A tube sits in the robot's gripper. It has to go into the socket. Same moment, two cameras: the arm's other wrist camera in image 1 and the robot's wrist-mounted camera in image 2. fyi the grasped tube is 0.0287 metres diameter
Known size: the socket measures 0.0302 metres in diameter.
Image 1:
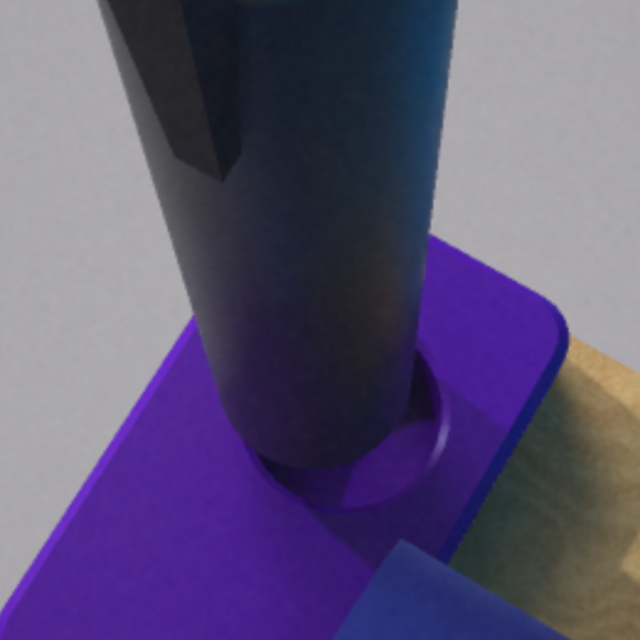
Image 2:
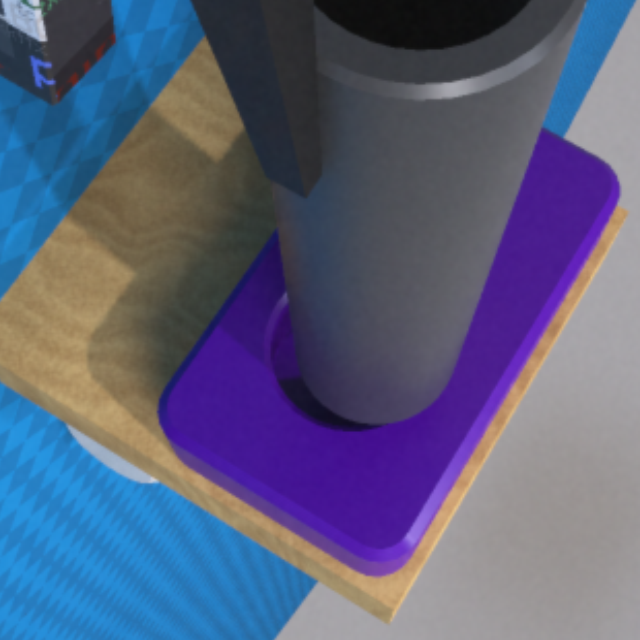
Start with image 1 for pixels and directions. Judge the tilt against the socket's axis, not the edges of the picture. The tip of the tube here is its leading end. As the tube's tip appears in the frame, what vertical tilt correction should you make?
Tip tilted up
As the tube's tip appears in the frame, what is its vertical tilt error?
Tip tilted down
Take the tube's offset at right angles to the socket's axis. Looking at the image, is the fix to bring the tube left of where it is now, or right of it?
The fix is to bring it right.
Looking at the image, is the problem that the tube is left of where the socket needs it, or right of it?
It's left of it.
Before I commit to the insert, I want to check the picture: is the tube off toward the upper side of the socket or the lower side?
It's off toward the upper side in the picture.
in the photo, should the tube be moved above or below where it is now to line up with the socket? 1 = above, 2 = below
2
